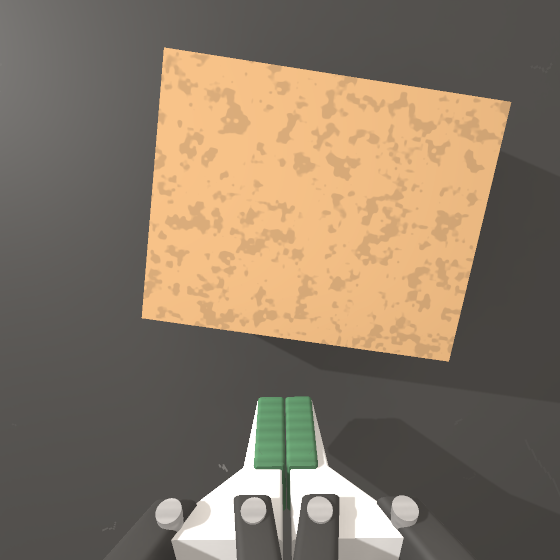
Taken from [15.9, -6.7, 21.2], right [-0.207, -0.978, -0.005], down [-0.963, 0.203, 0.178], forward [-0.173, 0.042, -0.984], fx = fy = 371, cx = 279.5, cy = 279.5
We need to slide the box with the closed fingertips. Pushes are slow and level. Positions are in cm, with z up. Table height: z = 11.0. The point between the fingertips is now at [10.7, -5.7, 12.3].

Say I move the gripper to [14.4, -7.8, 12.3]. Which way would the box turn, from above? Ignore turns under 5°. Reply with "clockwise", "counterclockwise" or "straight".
counterclockwise

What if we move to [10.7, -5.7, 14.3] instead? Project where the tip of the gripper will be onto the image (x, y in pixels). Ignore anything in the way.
[286, 471]

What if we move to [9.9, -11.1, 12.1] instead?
[494, 404]
